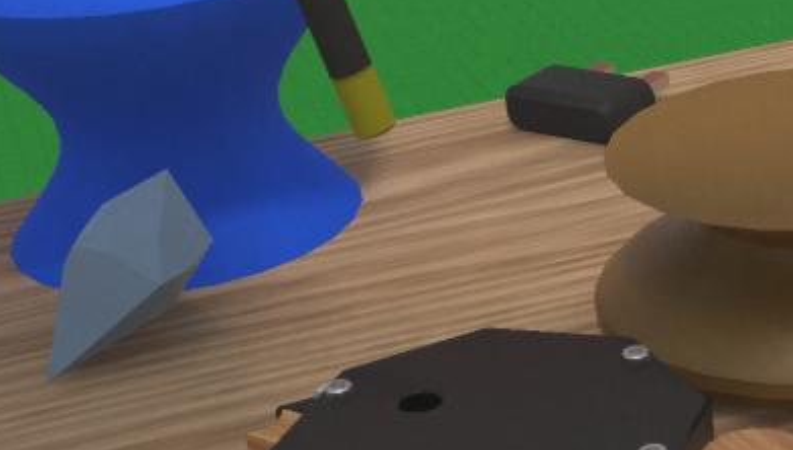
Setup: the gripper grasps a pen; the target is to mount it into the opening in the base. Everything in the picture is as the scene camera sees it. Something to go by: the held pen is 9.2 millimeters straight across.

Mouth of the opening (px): [419, 400]
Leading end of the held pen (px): [377, 132]
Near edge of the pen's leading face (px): [377, 136]
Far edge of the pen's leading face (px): [377, 128]
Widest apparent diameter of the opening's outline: 44 px
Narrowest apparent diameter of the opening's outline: 20 px
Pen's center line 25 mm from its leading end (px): [331, 23]
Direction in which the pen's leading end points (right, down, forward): [0.34, 0.89, 0.28]
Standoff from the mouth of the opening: 65 mm
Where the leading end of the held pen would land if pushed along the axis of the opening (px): [416, 406]
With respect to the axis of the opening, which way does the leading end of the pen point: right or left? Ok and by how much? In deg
Right, 14°
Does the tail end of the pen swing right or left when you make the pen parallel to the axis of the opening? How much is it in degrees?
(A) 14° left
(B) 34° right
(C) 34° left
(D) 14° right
D
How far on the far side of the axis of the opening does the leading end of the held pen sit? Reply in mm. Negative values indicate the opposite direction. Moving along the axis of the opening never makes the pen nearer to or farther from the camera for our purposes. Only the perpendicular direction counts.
-2
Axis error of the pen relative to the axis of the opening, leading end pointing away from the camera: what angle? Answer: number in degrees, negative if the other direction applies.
-7
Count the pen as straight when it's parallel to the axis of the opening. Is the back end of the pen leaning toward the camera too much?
No
